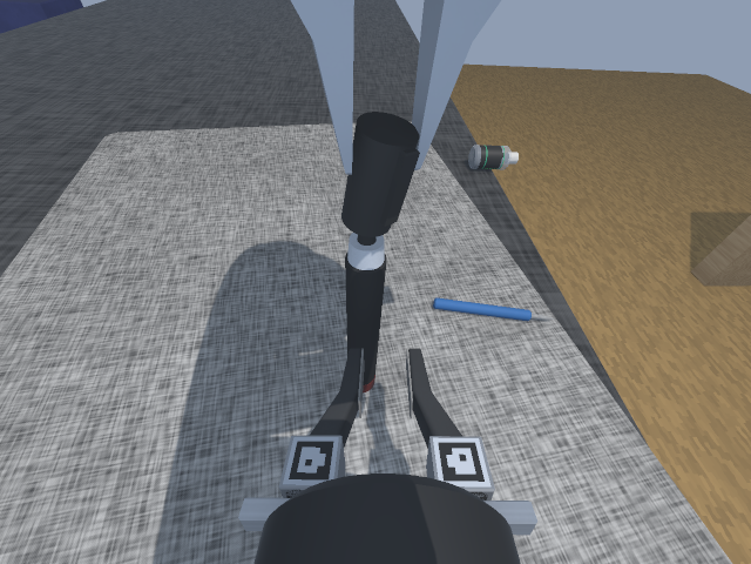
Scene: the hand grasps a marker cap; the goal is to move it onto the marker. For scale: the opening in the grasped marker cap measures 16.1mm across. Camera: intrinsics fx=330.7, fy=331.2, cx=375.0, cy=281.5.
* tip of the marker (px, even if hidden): [367, 226]
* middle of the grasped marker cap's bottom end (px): [366, 219]
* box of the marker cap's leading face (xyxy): [341, 203, 391, 237]
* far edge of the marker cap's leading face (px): [367, 203]
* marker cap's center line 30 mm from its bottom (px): [384, 143]
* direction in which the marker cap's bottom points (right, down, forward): [-0.20, 0.61, 0.76]
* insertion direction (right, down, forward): [-0.05, 0.68, 0.73]
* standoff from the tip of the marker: 3.0 mm
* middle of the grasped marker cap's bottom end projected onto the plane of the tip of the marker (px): [366, 226]
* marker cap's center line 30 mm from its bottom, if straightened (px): [369, 137]
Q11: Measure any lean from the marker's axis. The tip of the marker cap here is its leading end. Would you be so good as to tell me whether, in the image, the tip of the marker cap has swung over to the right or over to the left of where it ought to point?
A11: It has swung 8.9° over to the left.
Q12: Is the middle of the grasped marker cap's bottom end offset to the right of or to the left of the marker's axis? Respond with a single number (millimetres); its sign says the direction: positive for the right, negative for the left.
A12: -0.3
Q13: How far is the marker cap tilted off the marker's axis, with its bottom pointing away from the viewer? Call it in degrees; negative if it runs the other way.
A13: 4.0
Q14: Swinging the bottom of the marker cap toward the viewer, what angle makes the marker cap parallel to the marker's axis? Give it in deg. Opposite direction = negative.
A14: 4.0
